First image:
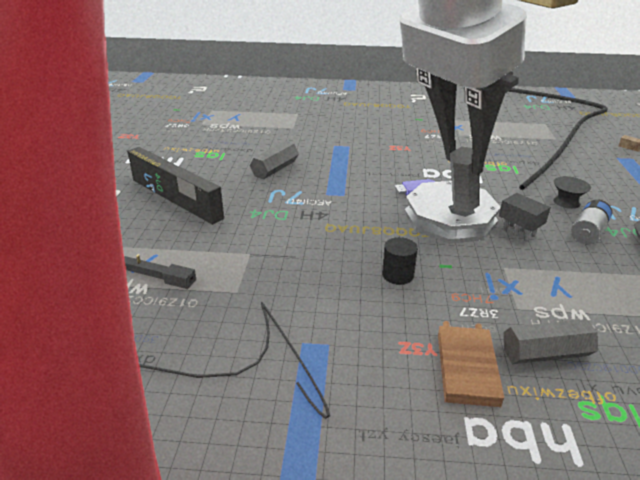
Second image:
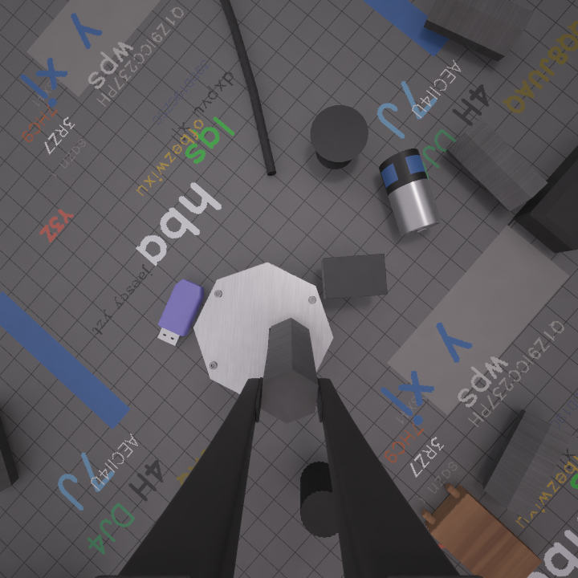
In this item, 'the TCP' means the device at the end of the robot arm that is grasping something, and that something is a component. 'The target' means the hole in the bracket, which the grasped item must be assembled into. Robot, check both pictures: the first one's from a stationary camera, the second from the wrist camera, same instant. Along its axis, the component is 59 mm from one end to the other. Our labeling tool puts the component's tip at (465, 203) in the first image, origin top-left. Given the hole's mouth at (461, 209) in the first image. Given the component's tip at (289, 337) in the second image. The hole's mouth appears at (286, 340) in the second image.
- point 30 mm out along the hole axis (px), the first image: (466, 182)
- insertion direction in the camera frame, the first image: [-0.01, 0.83, 0.55]
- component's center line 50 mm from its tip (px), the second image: (289, 385)
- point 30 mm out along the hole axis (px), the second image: (284, 349)
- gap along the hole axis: 7 mm
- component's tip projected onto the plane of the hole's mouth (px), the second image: (289, 336)
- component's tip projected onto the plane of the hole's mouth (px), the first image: (464, 209)
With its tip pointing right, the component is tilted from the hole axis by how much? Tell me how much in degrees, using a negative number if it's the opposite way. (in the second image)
-2.2
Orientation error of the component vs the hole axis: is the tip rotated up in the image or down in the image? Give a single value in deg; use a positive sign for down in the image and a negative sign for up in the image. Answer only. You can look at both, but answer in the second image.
-16.9
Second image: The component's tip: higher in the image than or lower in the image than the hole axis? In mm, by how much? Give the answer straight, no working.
higher, 3 mm
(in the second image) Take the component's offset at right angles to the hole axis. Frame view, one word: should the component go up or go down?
down
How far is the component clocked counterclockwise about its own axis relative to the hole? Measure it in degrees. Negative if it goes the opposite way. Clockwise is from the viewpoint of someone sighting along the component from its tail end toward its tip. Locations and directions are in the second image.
-1.5
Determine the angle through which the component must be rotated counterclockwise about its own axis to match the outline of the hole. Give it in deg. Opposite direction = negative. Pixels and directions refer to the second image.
+1.5
